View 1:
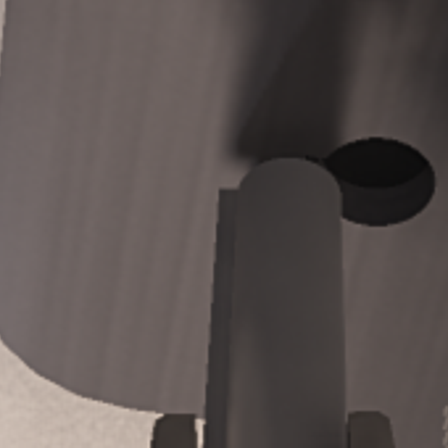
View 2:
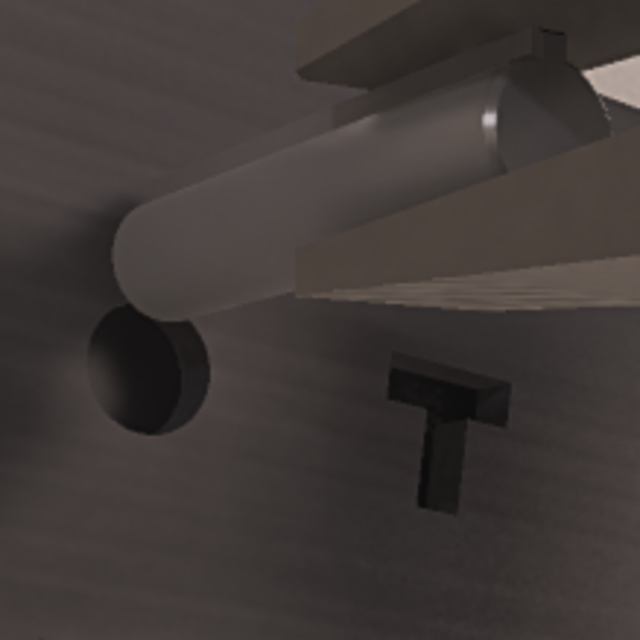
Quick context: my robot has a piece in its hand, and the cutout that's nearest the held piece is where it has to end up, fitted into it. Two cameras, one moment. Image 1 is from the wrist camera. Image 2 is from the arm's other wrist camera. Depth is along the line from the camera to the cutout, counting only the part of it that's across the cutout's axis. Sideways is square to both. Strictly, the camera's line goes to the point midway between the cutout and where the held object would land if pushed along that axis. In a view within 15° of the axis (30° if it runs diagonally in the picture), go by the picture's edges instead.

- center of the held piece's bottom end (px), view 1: [288, 195]
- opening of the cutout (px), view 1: [376, 182]
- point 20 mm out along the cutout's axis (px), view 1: [380, 398]
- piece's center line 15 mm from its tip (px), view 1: [286, 350]
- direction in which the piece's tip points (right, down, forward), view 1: [0.02, -0.48, 0.88]
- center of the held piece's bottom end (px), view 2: [164, 262]
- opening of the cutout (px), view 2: [149, 367]
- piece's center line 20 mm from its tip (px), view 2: [336, 206]
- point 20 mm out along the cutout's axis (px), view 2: [308, 319]
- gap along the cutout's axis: 1.9 mm
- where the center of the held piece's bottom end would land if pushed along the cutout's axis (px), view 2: [151, 267]
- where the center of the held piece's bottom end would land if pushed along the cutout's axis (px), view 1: [289, 177]
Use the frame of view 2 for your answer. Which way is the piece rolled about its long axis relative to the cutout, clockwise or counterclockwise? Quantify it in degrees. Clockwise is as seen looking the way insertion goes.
10° counterclockwise
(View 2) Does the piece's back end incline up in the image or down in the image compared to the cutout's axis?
down
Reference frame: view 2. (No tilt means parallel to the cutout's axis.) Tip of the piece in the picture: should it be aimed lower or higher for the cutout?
lower
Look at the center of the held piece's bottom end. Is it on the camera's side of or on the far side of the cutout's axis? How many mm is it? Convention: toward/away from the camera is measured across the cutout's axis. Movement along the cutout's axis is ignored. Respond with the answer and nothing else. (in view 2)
2.6 mm to the far side
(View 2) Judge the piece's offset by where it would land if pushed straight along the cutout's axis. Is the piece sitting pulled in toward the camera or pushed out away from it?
Pushed out away from the camera, 2.6 mm.
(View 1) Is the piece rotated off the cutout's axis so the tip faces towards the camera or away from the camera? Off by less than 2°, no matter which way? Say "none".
none
